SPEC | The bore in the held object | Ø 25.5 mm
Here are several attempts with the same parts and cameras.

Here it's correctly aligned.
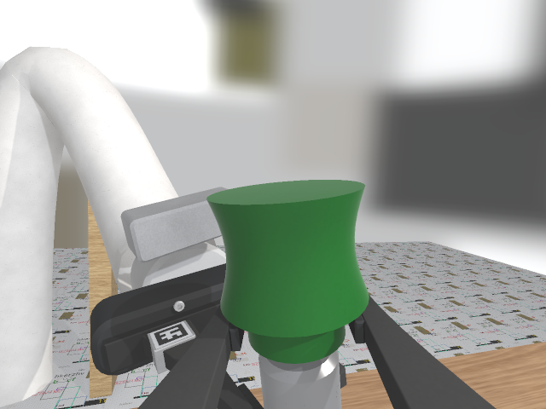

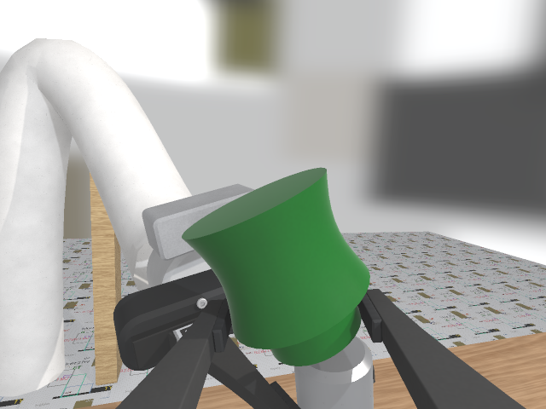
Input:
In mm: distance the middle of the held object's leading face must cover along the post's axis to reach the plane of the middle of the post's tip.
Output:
8 mm

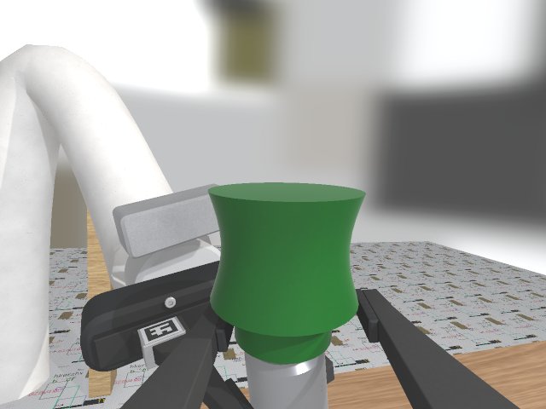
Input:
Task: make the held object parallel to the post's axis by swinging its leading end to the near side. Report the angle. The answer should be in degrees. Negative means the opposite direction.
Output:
0
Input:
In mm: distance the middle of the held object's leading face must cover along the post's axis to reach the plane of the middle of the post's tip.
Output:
3 mm

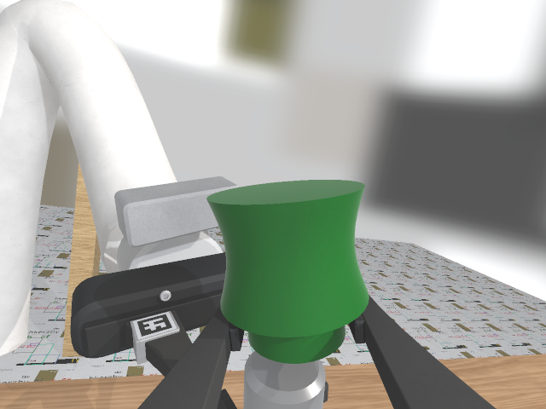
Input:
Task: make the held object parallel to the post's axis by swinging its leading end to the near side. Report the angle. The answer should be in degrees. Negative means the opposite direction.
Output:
-2
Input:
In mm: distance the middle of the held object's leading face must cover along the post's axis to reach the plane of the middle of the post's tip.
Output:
9 mm

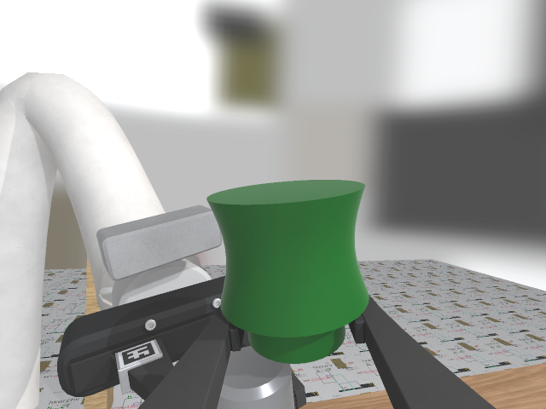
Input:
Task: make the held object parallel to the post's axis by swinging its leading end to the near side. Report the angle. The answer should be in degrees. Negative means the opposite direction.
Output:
4
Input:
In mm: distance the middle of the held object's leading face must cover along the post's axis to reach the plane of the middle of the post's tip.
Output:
9 mm

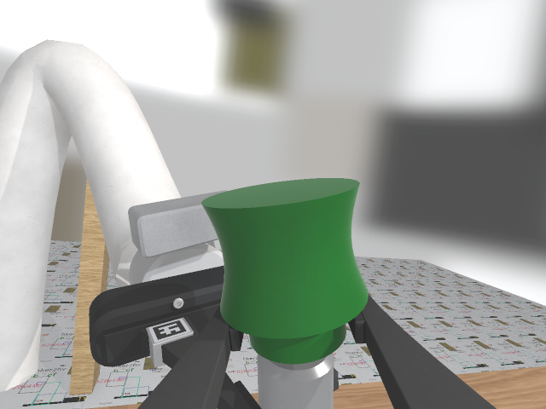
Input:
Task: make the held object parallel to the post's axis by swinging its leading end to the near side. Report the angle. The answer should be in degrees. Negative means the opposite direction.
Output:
2
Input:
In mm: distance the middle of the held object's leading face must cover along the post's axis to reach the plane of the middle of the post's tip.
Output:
8 mm

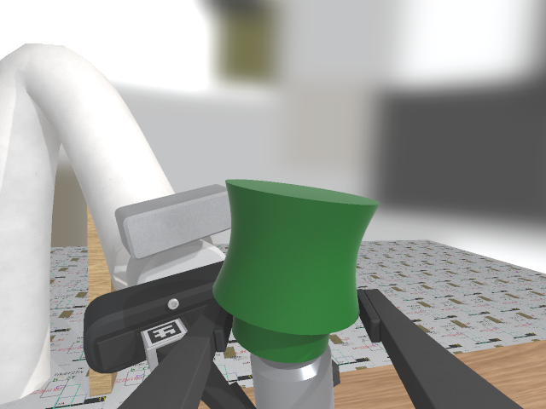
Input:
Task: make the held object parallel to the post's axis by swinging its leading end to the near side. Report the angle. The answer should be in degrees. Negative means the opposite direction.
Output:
-2
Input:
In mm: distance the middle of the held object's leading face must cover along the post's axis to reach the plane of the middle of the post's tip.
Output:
4 mm

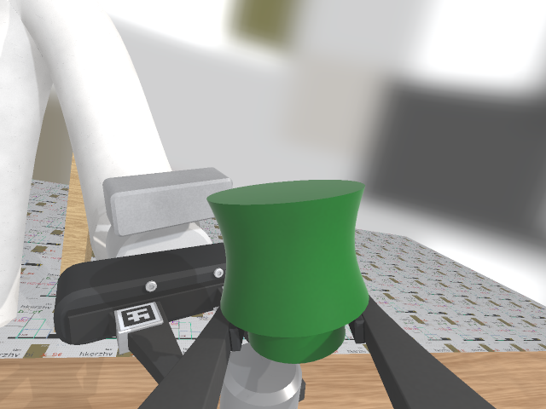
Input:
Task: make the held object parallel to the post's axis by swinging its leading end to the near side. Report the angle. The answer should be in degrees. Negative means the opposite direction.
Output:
-5
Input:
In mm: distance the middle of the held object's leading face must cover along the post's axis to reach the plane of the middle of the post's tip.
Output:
10 mm
